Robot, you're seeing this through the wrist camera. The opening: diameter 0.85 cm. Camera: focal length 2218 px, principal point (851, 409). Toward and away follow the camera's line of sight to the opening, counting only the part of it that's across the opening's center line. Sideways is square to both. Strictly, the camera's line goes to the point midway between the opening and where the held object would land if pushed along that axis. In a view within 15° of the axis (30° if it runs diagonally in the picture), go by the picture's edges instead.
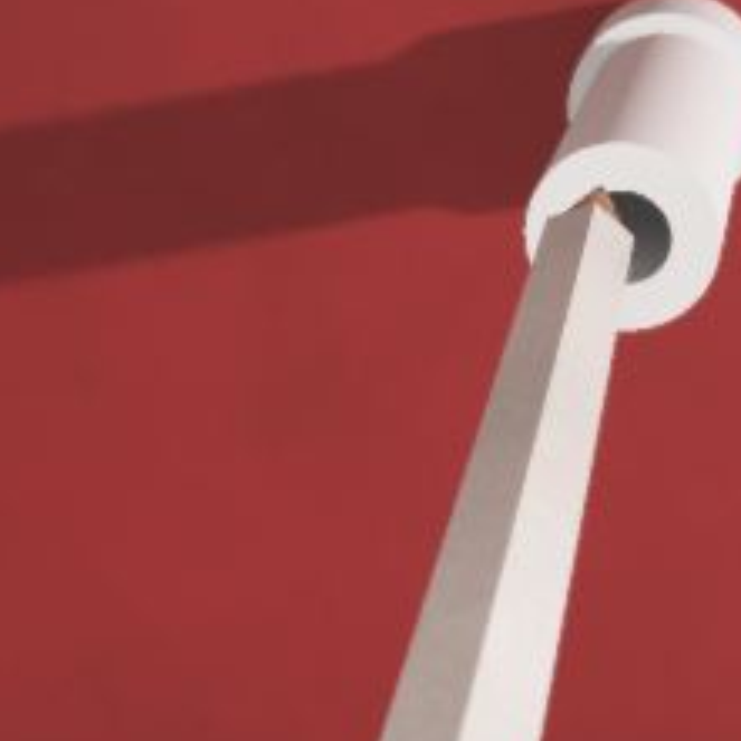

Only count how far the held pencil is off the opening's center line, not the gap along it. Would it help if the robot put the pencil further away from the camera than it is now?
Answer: Yes

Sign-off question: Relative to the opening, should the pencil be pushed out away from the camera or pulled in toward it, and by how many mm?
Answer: Out away from the camera, 4.3 mm

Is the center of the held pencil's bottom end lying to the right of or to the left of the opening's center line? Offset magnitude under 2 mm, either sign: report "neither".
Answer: left

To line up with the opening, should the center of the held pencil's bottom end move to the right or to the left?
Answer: right
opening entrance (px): (623, 237)
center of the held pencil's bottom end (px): (600, 190)
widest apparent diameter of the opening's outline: 99 px
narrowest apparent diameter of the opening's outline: 93 px
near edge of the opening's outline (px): (639, 193)
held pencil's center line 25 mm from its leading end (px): (576, 286)
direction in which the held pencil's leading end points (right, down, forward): [-0.03, -0.37, 0.93]
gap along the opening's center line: 3.3 mm
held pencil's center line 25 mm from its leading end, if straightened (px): (563, 281)
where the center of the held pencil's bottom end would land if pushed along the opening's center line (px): (604, 179)
